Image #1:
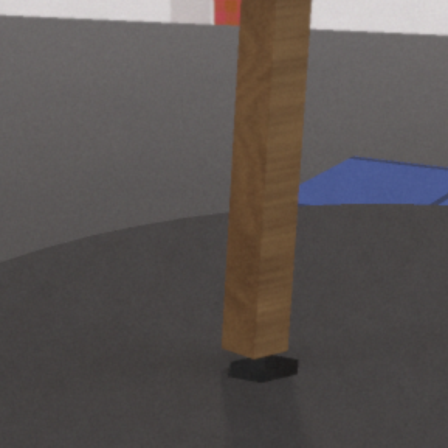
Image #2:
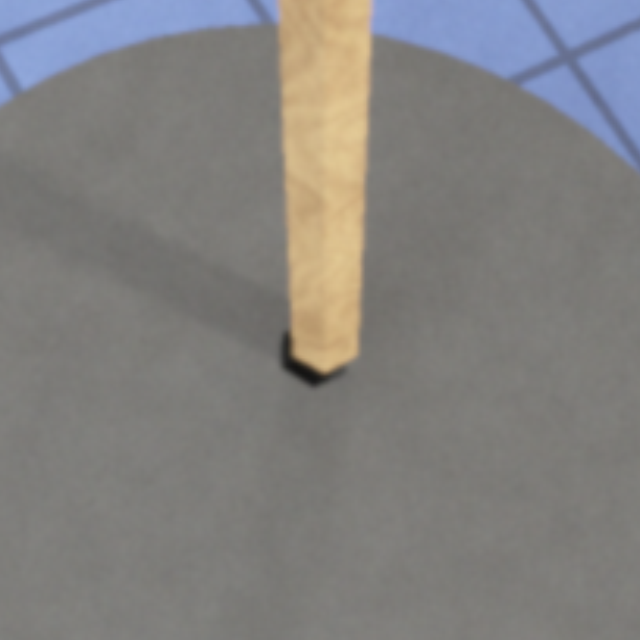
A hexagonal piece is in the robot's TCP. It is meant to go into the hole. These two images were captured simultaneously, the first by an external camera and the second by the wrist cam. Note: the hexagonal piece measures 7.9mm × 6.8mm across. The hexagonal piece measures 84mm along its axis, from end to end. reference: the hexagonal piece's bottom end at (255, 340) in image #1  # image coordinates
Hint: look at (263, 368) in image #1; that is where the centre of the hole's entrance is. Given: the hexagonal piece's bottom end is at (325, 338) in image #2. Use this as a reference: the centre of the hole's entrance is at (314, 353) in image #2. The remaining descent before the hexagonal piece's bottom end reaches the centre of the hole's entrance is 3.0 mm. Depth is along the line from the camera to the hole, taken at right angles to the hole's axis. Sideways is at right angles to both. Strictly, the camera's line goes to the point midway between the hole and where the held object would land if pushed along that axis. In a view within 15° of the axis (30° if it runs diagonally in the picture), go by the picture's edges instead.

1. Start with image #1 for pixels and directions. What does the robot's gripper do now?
Tilt the hexagonal piece's back end 5 degrees to the left and 8 degrees away from the viewer, pivoting on its tip. Move the hexagonal piece 1 mm to the right. Then push it straight in.
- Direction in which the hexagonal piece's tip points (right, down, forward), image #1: [-0.12, 0.93, 0.35]
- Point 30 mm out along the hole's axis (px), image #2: (365, 229)
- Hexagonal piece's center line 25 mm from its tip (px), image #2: (325, 233)
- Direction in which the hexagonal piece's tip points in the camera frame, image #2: [0.00, 0.37, 0.93]
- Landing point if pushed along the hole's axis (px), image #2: (320, 349)
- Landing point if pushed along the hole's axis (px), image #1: (256, 367)
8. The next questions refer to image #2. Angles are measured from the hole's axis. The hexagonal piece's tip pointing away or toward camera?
away
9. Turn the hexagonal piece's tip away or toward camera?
toward
